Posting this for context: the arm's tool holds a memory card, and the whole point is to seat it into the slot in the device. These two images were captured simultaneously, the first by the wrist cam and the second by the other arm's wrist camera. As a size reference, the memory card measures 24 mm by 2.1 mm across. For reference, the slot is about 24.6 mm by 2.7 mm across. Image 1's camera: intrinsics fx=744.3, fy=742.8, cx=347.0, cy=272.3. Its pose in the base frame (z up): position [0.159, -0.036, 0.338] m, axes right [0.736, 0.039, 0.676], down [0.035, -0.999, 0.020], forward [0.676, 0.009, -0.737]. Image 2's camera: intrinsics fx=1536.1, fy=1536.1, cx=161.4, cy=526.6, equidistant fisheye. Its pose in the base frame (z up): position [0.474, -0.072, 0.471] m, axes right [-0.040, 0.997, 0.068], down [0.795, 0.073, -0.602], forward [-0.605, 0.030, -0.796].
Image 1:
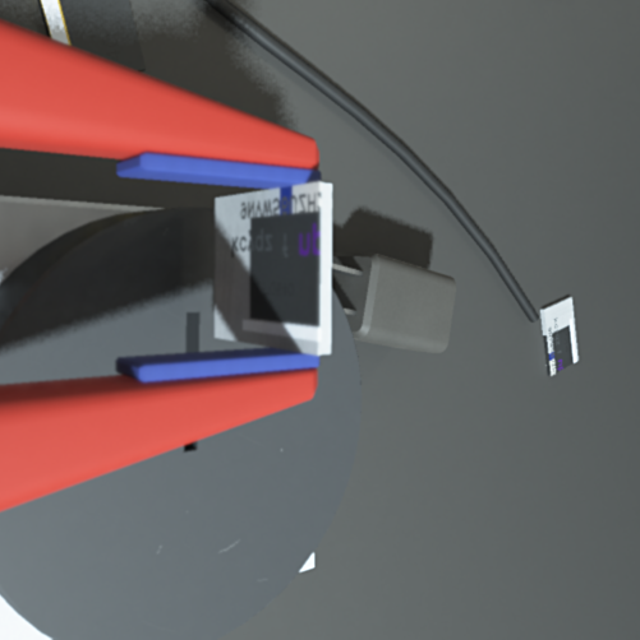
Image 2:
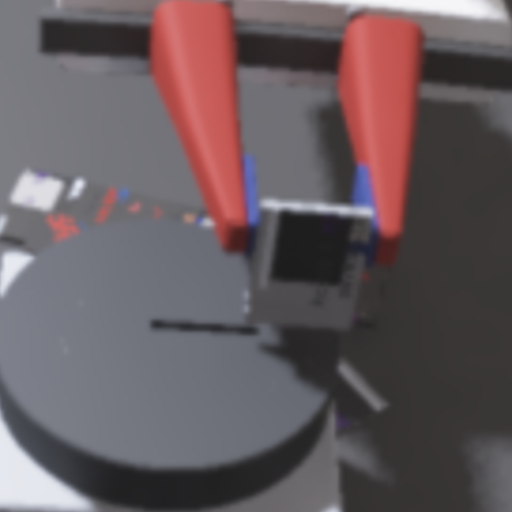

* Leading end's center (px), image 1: [219, 267]
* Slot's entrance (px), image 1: [191, 381]
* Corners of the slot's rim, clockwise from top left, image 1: [186, 312], [199, 311], [197, 450], [183, 452]
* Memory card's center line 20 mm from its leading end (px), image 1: [280, 268]
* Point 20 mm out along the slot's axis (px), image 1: [258, 398]
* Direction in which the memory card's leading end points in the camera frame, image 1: [-0.60, -0.01, 0.80]
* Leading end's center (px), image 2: [296, 323]
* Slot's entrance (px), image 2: [205, 327]
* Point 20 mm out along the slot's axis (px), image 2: [213, 263]
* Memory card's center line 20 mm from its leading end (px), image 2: [309, 252]
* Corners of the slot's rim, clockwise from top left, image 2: [151, 320], [258, 326], [259, 335], [150, 328]
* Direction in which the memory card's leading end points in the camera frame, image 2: [-0.08, 0.68, 0.73]
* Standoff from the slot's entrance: 5 mm
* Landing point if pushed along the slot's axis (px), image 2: [293, 339]
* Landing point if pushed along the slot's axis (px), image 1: [203, 267]

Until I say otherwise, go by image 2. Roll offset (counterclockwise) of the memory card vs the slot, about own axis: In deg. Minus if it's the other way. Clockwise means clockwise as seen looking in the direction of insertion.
1

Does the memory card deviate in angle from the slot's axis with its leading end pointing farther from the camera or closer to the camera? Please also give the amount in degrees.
6 deg closer

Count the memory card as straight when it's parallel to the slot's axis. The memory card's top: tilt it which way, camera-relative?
Toward the camera.

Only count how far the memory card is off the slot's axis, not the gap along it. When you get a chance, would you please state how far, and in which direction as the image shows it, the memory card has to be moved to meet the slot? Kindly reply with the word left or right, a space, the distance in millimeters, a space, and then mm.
left 20 mm

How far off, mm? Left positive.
-20 mm

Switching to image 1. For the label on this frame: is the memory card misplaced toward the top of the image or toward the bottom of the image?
Top

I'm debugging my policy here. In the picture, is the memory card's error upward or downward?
Upward
